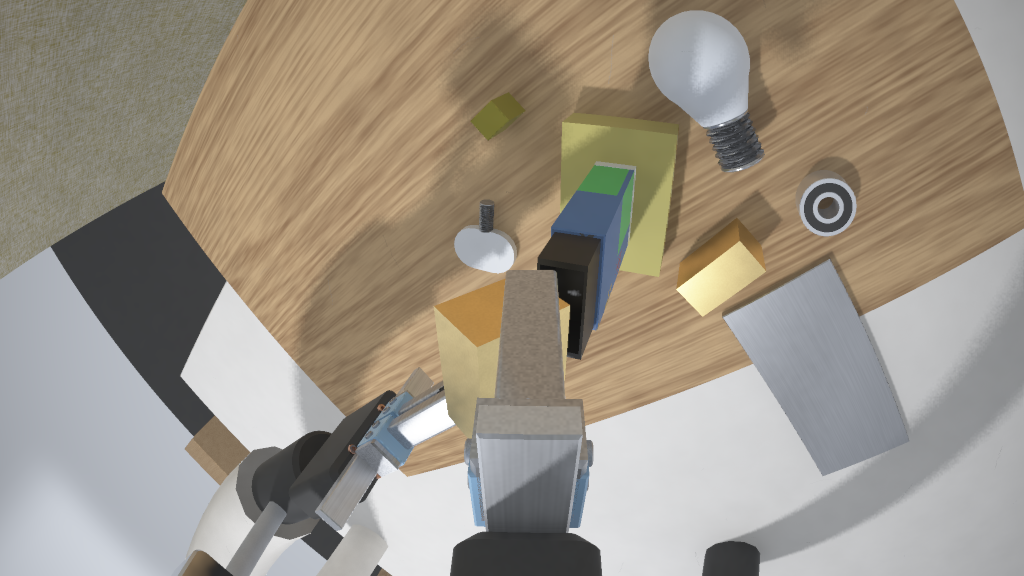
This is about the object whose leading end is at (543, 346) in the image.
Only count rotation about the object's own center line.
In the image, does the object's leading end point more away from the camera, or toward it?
Away

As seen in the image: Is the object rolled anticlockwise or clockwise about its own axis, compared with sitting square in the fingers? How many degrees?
0°
